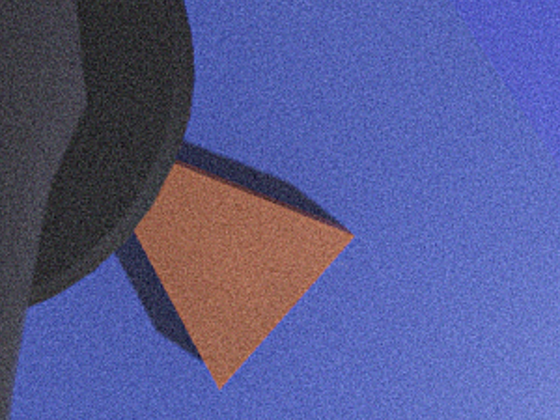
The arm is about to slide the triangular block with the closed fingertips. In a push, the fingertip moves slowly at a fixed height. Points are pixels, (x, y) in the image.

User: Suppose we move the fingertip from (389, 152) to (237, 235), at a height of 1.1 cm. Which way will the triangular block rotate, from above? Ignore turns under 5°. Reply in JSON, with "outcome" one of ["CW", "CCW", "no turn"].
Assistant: {"outcome": "CW"}
